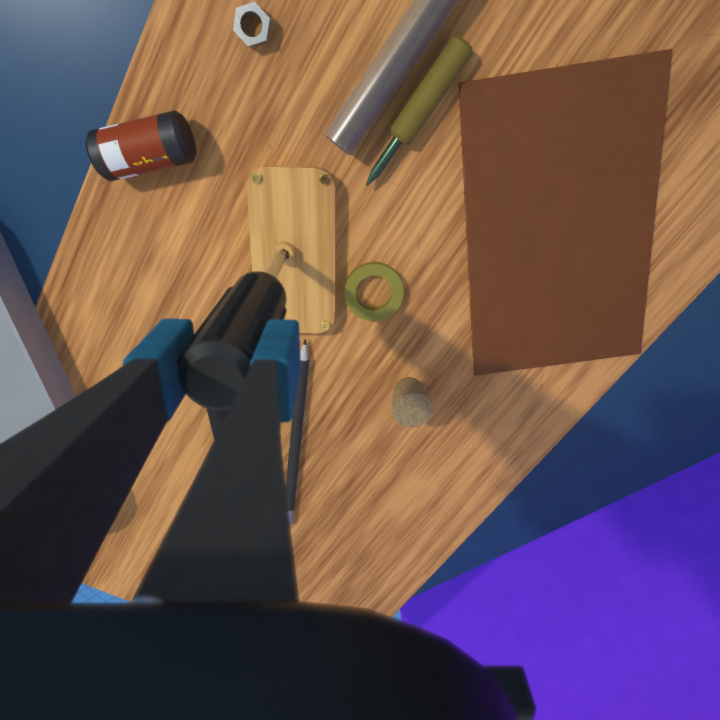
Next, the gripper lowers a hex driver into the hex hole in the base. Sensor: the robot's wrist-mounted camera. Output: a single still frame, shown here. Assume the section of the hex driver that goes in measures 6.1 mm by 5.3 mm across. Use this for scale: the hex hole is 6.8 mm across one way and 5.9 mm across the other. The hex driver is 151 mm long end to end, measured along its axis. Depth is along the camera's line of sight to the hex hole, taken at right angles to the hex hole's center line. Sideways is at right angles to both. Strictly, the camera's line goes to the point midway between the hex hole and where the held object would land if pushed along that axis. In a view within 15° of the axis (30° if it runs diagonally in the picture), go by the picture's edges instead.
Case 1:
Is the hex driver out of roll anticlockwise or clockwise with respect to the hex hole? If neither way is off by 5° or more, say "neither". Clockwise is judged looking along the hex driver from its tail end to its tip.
neither
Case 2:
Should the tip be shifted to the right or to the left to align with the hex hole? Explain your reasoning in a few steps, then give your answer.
Tip at [281, 254], hex hole at [283, 254]
Gap along the axis ≈ 0.2 mm
Pushed straight in, it lands at [281, 254]
Its miss has a component of 1.5 px to the left
Scale that way ≈ 1.87 px/mm
Offset = 1.5 / 1.87 = 0.8 mm
Final answer: right
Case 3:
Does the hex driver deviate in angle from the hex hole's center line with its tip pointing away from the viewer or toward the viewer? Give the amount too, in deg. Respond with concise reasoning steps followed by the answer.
If it were straight, the hex driver would be seen about 15° from end-on
It's seen about 15° from end-on
Its tail end leans 15 - 15 = 0°
Final answer: 0°
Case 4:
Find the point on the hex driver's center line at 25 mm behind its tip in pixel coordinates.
[275, 266]
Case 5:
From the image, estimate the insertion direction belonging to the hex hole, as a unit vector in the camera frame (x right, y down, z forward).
[-0.02, -0.42, 0.91]
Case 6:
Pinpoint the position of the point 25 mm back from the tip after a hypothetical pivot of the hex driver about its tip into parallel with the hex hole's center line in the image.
[275, 266]
